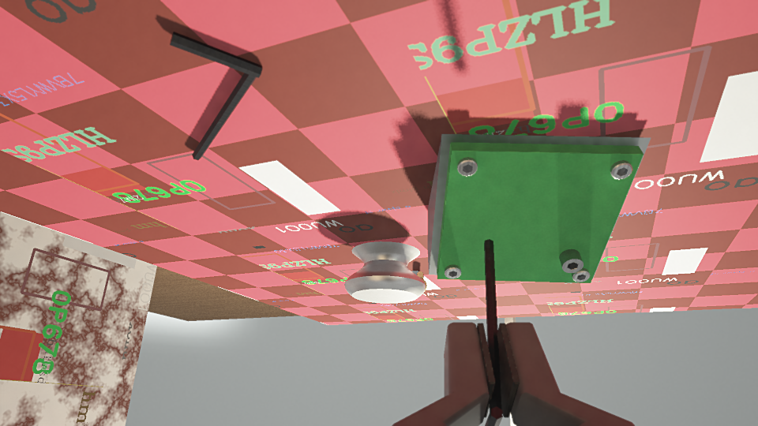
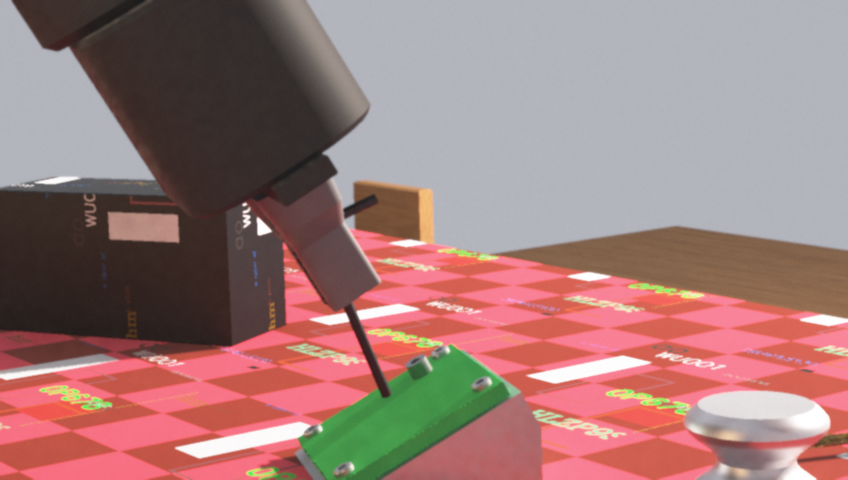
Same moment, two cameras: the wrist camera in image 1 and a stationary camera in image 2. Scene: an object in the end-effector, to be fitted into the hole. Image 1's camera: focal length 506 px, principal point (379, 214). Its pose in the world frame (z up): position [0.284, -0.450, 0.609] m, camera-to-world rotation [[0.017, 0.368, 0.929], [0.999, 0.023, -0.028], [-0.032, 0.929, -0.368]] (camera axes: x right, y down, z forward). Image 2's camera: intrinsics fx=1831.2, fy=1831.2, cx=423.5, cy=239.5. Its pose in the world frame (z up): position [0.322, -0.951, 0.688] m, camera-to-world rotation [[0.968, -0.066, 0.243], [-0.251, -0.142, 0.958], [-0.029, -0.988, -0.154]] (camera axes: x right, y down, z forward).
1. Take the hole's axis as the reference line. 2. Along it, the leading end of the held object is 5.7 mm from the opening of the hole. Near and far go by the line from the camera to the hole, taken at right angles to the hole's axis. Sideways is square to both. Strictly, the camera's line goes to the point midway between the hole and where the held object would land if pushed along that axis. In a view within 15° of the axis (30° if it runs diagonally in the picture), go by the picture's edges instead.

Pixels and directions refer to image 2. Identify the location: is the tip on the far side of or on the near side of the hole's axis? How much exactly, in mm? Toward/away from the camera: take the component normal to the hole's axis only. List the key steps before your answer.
Image 2: tip at (387, 395), hole at (415, 360)
Image 1: tip at (488, 241), hole at (572, 266)
Let g be the gap along the axis, d the offset away from image 2's camera, and s the offset to the right in image 2
s ≈ -13.1 mm
In image 2 it looks -5.1 mm out along the axis: 0.95 g + 0.3 d = -5.1
In image 1 it looks -22.7 mm across the axis (right is positive): 0.85 d - 0.53 s = -22.7
Solving: g = 5.6 mm, d = -34.9 mm
Final answer: 34.9 mm to the near side
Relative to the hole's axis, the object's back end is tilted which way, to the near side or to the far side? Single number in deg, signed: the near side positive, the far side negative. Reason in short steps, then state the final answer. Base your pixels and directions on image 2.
If it were straight, the object would be seen about 72° from end-on
It's seen about 68° from end-on
Its back end leans 72 - 68 = 4° to the near side, so its tip points to the far side
Final answer: +4
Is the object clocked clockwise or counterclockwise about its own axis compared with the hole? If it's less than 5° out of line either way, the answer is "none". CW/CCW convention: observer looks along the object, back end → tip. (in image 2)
none
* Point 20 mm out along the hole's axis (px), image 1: (588, 310)
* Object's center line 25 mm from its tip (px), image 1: (491, 305)
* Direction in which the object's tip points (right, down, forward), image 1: [0.12, -0.72, 0.68]
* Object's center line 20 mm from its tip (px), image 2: (362, 339)
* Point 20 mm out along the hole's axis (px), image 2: (386, 309)
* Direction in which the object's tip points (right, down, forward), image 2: [0.36, 0.88, 0.31]
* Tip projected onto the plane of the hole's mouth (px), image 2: (396, 411)
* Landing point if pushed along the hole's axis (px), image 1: (486, 230)
